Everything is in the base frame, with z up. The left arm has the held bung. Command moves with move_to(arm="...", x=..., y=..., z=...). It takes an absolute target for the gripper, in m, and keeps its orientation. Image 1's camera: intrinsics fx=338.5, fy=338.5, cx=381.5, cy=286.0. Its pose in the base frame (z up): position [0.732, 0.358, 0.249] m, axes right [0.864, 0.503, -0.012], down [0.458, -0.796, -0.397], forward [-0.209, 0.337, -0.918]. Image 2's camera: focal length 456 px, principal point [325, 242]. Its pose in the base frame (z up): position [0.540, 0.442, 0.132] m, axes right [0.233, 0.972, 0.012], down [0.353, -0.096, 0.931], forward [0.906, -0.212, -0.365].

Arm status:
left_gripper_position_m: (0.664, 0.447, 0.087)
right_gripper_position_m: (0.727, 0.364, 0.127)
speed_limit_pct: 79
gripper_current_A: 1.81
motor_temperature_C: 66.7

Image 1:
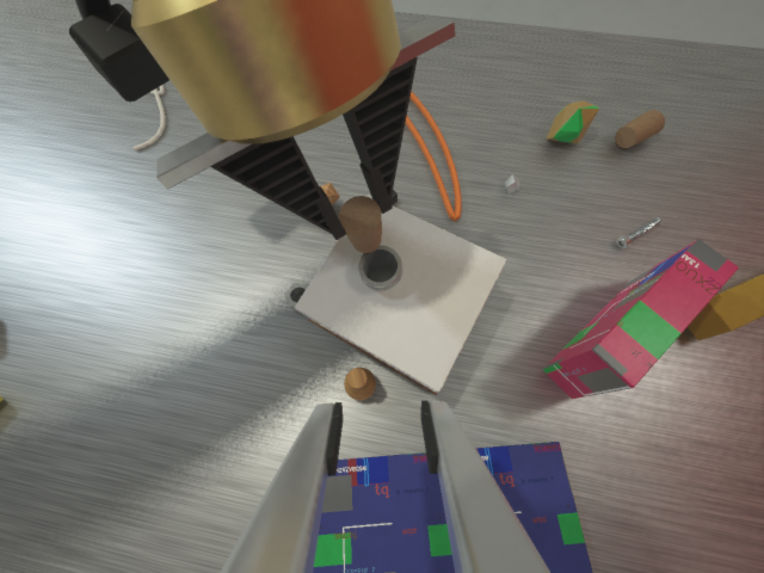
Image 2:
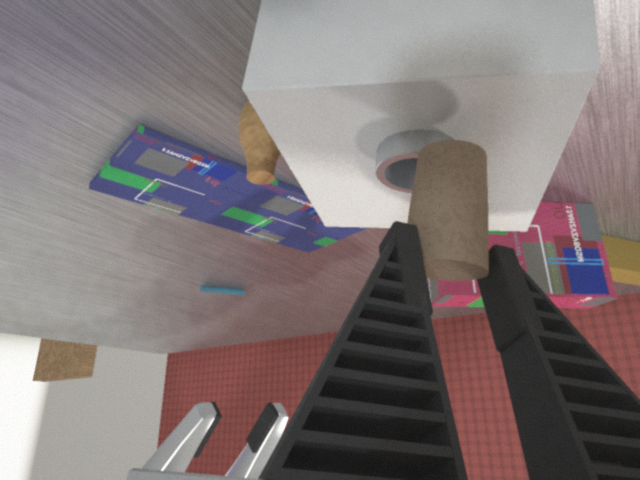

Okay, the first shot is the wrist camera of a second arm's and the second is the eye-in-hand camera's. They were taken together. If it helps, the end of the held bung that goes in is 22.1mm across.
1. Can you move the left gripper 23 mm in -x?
move_to(arm="left", x=0.641, y=0.447, z=0.087)
